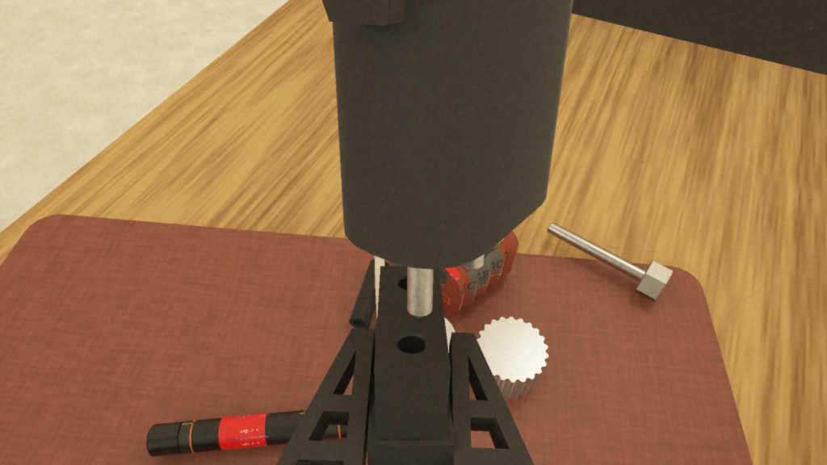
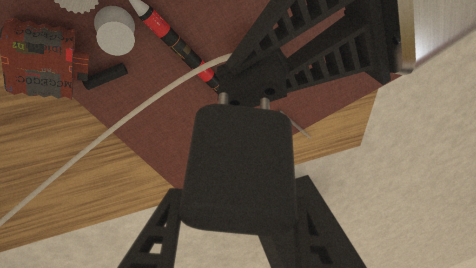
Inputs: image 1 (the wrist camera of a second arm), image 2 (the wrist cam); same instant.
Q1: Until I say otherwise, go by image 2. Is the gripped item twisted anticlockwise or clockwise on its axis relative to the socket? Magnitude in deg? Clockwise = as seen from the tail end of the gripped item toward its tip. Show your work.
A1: Across its tip, its midline runs from (219, 94) to (269, 100)
Matched to the socket, that would run from (222, 104) to (267, 90)
So it's rolled about 36° clockwise
=> 36° clockwise
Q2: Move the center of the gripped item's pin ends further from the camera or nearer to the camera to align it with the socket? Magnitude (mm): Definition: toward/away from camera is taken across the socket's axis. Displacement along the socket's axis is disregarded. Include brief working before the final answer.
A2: Image 2: tip at (244, 97), socket at (251, 98)
Image 1: tip at (447, 286), socket at (410, 310)
Let g be the gap along the axis, d the offset away from image 2's camera, and s the offset to the right in image 2
s ≈ -3.5 mm
In image 2 it looks -0.3 mm out along the axis: 0.73 g + 0.69 d + 0.01 s = -0.3
In image 1 it looks 6.9 mm across the axis (right is positive): -0.9 d - 0.44 s = 6.9
Solving: g = 5.3 mm, d = -6.0 mm
=> 6.0 mm further
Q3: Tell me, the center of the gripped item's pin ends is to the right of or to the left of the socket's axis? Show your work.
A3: Tip at (244, 97), socket at (251, 98)
Gap along the axis ≈ 5.2 mm
Pushed straight in, it lands at (244, 89)
Its miss has a component of 7.4 px to the left
Scale that way ≈ 2.1 px/mm
Offset = 7.4 / 2.1 = 3.5 mm
=> Left
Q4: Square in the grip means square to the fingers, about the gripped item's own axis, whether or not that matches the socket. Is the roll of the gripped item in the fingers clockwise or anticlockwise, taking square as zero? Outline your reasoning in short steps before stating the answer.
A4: Across its tip, its midline runs from (219, 94) to (269, 100)
Square in the fingers, that would run from (219, 96) to (269, 99)
So it's rolled about 5° clockwise
=> Clockwise
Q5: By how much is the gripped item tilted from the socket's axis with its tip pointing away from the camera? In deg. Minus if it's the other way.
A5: -1
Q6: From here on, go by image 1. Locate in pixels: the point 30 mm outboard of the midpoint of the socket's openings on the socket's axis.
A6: (413, 162)
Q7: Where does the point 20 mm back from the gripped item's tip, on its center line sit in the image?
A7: (452, 187)
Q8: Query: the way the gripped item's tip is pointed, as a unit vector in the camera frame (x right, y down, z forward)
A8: [-0.01, 0.89, 0.46]
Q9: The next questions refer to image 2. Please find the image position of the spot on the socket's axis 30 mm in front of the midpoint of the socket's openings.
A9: (250, 149)
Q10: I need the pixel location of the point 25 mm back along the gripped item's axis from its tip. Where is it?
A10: (241, 142)
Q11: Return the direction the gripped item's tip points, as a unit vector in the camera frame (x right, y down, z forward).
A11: [0.05, -0.81, 0.59]
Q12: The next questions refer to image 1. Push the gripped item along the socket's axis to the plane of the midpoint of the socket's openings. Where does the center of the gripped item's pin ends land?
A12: (446, 309)
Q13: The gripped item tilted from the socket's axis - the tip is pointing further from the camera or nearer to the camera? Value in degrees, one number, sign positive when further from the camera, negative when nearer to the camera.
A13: -1
